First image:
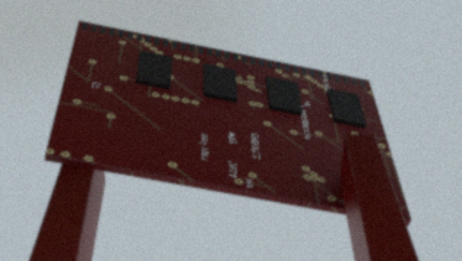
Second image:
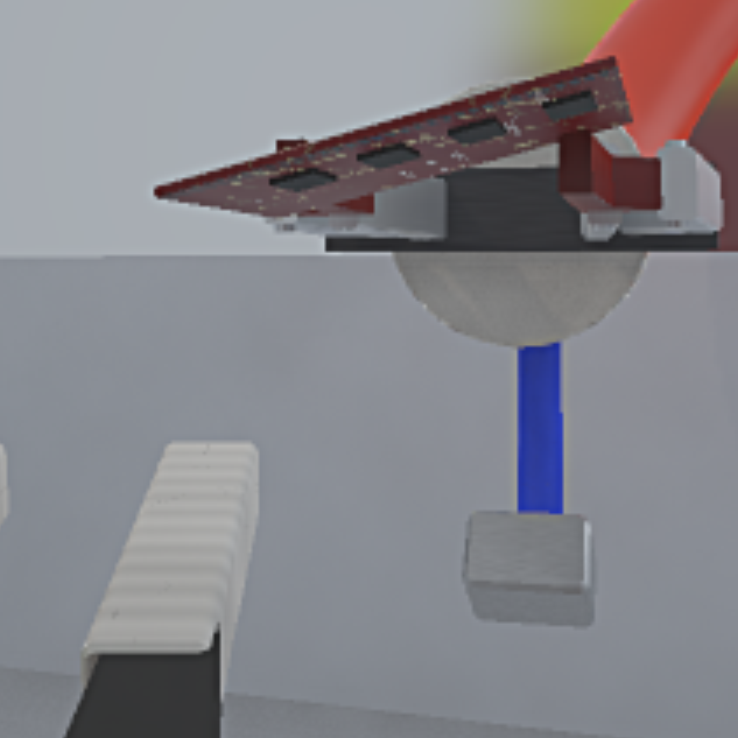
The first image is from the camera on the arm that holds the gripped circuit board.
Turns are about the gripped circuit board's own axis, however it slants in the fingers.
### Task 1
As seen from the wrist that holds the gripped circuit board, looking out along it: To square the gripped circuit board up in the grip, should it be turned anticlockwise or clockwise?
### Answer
anticlockwise
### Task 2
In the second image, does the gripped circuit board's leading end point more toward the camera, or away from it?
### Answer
toward
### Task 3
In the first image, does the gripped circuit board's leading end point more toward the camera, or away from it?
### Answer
away
